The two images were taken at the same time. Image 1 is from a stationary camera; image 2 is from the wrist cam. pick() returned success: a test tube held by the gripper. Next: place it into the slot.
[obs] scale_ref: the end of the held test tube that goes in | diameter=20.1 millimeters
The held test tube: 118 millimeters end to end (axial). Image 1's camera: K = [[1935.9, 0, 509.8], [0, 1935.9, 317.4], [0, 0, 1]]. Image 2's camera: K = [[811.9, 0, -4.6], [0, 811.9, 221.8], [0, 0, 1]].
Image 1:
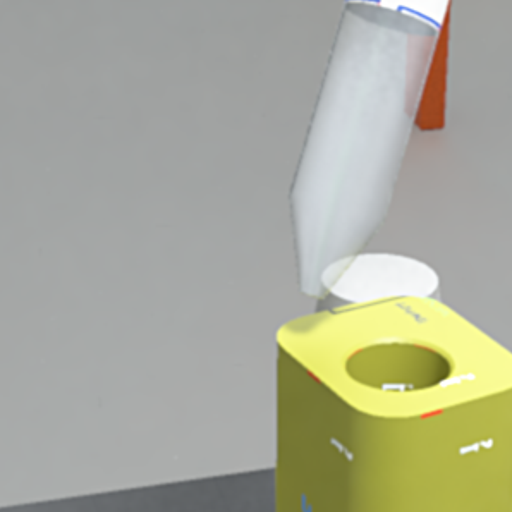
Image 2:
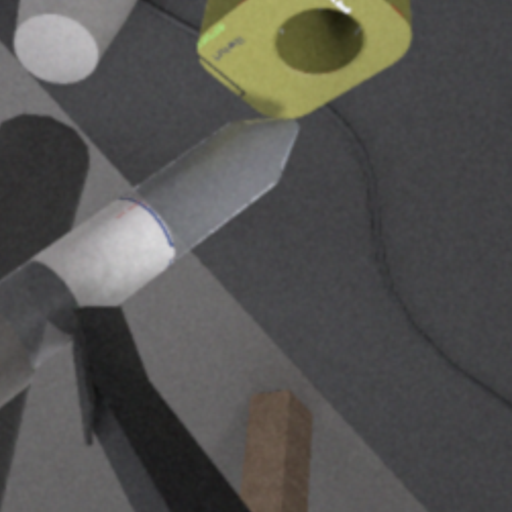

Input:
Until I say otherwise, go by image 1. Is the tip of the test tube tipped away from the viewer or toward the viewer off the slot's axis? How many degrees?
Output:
Toward, 31°
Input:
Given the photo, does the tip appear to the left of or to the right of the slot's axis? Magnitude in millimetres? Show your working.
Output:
Tip at (311, 295), slot at (398, 363)
Gap along the axis ≈ 10.2 mm
Pushed straight in, it lands at (310, 340)
Its miss has a component of 88.5 px to the left
Scale that way ≈ 4.97 px/mm
Offset = 88.5 / 4.97 = 17.8 mm
Answer: Left, 17.8 mm
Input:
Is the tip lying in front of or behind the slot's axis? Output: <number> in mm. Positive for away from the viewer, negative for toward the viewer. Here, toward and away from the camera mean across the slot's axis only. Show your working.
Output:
Image 1: tip at (311, 295), slot at (398, 363)
Image 2: tip at (290, 125), slot at (318, 44)
Let g be the gap along the axis, d the offset away from image 1's camera, and s the offset to the right in image 1
s ≈ -17.8 mm
In image 1 it looks 13.0 mm out along the axis: 0.88 g + 0.48 d + 0.01 s = 13.0
In image 2 it looks -5.5 mm across the axis (right is positive): -0.98 d - 0.18 s = -5.5
Solving: g = 10.1 mm, d = 8.9 mm
Answer: 8.9
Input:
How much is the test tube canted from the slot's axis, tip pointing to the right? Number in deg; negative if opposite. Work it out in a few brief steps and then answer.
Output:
Tip at (311, 295)
50 mm back along its center line: (379, 59)
If it were straight, that would be at (315, 59)
The difference has a component of 63.5 px to the right
At about 5.11 px/mm, that's 63.5 / 5.11 = 12.4 mm
Its rear end leans asin(12.4 / 50) = 14° that way, so its tip points to the left
Answer: -14
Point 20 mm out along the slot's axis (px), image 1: (401, 273)
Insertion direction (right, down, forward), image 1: [-0.06, 0.89, 0.45]
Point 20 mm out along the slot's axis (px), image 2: (314, 95)
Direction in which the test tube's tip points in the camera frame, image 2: [0.76, -0.49, 0.42]
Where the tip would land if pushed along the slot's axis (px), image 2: (293, 99)
